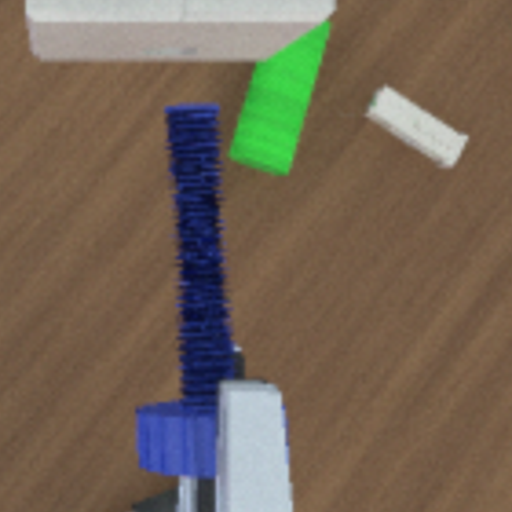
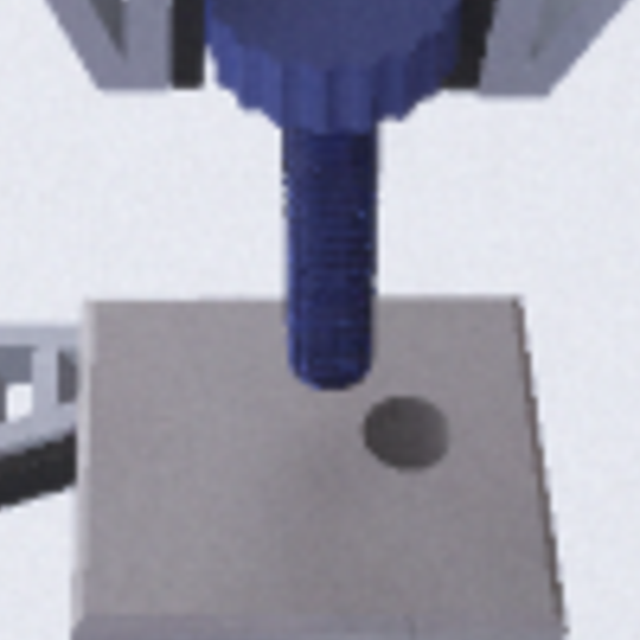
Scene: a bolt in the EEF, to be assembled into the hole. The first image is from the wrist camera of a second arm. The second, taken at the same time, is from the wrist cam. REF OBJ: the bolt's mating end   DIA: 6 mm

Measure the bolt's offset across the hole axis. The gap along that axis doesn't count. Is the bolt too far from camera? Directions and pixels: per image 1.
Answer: No
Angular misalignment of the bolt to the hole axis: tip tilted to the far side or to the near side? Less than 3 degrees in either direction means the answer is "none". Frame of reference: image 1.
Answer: none
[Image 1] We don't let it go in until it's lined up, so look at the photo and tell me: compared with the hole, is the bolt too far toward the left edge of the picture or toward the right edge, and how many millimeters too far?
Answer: Toward the right edge, 2.3 mm
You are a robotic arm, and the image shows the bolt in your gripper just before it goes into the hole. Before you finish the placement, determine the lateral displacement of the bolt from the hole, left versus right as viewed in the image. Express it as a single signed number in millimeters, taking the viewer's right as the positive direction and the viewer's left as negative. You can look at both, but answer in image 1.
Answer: +2.3 mm
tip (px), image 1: (191,107)
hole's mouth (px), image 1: (168,51)
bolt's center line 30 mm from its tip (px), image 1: (210,417)
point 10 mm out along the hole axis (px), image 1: (170,145)
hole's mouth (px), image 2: (407,432)
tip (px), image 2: (330,359)
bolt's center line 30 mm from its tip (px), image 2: (331,34)
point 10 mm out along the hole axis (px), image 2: (418,346)
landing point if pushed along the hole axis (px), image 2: (326,412)
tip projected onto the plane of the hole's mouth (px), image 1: (189,45)
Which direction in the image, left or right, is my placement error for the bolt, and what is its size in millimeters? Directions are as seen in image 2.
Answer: Left, 5.7 mm
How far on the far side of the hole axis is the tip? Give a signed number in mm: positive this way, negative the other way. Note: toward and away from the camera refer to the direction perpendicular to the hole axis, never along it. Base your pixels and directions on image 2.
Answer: 0.9
